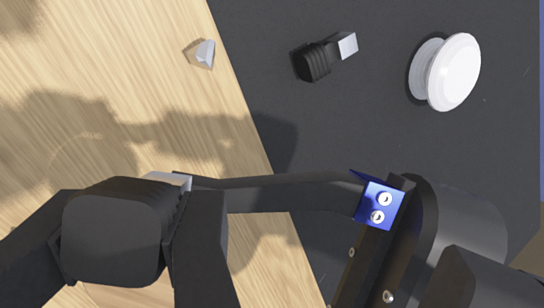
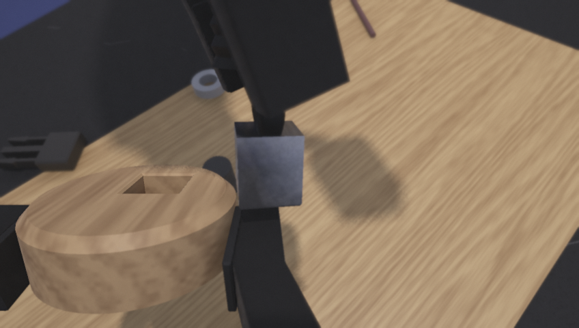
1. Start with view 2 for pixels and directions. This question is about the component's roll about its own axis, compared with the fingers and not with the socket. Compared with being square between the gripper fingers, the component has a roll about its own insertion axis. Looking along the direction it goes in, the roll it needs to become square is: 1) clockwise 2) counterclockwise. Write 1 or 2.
2
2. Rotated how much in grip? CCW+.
-8°
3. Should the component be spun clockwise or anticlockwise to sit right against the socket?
clockwise
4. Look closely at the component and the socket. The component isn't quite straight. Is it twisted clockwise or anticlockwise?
anticlockwise
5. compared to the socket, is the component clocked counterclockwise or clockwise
counterclockwise
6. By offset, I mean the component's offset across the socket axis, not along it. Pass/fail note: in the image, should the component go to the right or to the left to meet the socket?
To the left
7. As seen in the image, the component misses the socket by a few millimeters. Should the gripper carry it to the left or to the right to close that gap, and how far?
To the left, 26.3 mm
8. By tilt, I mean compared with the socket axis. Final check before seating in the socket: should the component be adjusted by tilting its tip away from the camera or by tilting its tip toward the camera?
It should be adjusted by tilting its tip 3° toward the camera.
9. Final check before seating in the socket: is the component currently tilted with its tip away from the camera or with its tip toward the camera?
It is tilted with its tip 3° away from the camera.
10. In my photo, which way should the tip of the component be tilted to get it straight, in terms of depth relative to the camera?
Toward the camera
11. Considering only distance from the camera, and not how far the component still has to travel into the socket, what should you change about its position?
Move it farther from the camera
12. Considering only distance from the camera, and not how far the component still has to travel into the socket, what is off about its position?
It is too close to the camera
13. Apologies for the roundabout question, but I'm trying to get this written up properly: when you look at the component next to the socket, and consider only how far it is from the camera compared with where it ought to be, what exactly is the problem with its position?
It's too close to the camera
